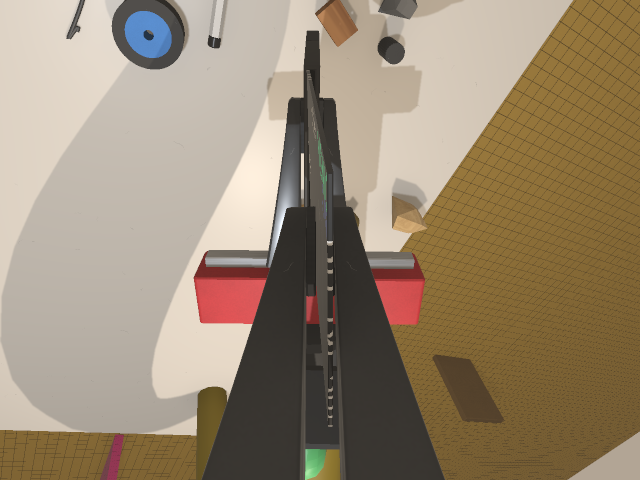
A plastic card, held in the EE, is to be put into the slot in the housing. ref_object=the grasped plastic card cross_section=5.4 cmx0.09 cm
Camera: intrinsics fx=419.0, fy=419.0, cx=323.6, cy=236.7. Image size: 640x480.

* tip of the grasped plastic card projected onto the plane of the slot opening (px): [310, 139]
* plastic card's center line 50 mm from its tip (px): [318, 222]
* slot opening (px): [311, 147]
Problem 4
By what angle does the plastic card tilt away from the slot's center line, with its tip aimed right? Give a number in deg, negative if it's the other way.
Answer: -2.7
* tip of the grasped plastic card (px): [310, 153]
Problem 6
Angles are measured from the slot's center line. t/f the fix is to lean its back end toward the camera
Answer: false
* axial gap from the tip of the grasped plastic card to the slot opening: 11.8 mm
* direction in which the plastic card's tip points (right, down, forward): [-0.07, -0.50, 0.86]
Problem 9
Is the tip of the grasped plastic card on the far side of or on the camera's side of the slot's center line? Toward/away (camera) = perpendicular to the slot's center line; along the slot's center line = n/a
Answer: camera's side
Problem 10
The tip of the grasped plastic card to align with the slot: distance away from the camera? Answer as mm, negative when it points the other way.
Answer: 3.2
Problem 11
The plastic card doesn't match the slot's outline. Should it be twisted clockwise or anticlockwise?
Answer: clockwise
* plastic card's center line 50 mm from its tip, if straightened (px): [308, 242]
